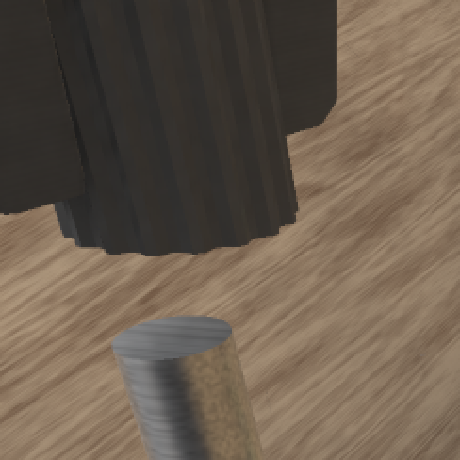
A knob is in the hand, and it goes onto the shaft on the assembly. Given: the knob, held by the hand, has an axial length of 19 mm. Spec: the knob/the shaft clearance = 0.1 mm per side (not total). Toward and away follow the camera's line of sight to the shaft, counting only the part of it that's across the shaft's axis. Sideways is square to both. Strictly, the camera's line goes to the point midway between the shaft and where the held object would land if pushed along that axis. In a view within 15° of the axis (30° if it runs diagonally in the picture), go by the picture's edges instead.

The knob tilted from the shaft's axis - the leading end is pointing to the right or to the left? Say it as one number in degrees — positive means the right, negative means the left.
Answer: -1.5
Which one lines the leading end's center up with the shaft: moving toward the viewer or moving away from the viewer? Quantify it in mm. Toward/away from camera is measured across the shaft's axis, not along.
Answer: toward, 8.3 mm
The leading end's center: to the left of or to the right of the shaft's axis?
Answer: right
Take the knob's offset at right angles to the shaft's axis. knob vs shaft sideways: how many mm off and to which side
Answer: 2.5 mm, right
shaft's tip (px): [172, 336]
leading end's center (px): [183, 219]
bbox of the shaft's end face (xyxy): [111, 315, 231, 360]
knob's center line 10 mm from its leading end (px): [142, 45]
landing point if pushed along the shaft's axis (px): [201, 287]
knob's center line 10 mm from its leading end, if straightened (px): [137, 45]
